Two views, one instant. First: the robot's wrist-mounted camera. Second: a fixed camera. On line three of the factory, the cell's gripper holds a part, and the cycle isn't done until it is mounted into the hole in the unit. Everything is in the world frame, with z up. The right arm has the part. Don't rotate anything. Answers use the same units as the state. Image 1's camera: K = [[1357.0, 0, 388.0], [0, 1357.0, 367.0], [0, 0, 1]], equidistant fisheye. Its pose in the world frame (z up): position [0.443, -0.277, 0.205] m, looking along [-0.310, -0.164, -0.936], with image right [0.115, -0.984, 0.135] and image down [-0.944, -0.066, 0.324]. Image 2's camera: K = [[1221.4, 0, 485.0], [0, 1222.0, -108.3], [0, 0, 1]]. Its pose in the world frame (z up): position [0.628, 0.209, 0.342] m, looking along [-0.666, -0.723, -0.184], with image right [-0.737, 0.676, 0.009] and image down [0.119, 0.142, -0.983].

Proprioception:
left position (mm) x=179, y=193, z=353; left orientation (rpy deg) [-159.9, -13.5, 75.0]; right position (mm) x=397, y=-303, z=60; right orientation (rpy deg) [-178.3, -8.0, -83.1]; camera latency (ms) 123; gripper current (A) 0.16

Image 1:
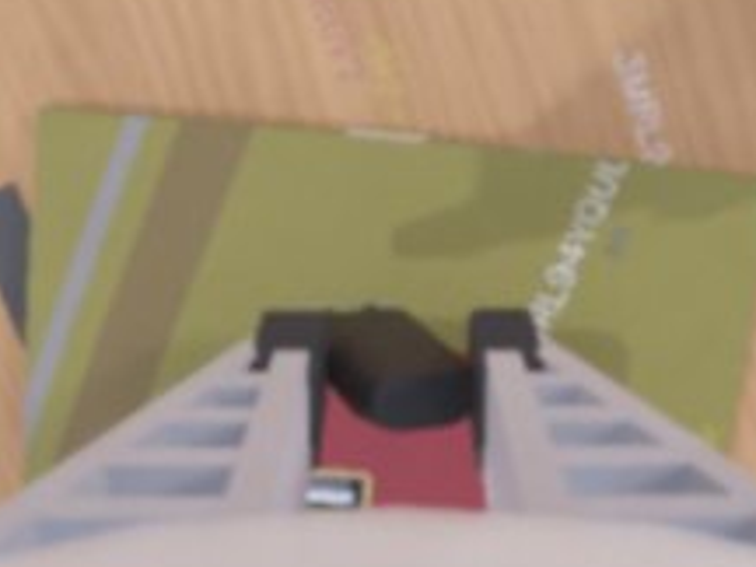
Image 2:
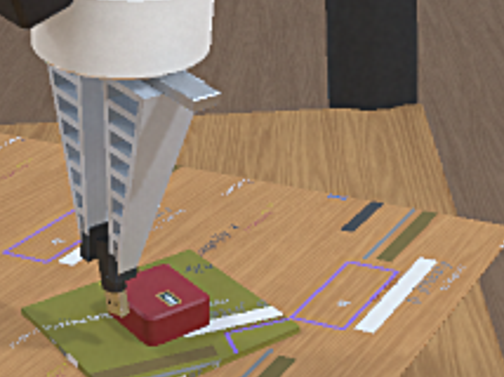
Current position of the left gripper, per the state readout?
x=179, y=193, z=353
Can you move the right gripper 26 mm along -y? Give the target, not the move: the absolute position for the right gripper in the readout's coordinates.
x=397, y=-329, z=60
